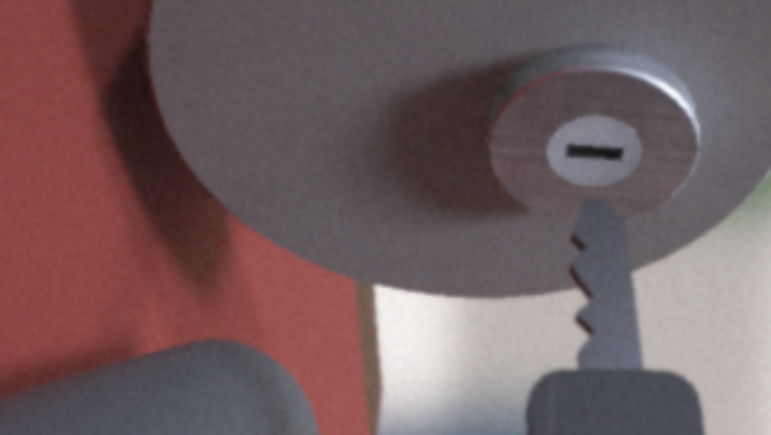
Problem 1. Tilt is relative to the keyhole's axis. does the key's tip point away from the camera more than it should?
no
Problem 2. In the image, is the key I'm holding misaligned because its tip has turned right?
No
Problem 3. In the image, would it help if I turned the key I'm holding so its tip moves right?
Yes
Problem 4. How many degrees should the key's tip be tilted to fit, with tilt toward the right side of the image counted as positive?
2°
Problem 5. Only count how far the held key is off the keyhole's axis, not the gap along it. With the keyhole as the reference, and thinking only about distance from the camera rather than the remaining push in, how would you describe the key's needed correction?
Further from the camera
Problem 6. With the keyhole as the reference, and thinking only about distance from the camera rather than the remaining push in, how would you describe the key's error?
Closer to the camera than the target
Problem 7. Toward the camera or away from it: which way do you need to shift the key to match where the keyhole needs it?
Away
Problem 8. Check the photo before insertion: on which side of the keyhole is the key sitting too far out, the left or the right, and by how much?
The left, 0.8 mm
